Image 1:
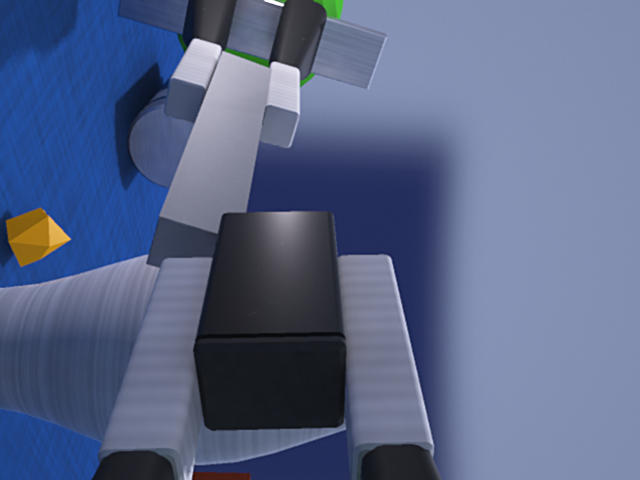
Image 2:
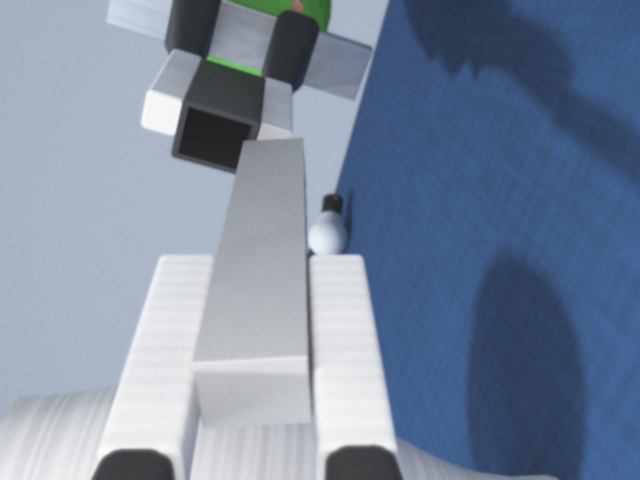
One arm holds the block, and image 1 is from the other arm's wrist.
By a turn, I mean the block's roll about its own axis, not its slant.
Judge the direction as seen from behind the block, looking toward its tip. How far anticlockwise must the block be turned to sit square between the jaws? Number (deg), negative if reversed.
-4
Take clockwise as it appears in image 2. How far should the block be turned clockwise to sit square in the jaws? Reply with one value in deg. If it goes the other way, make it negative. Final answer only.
4
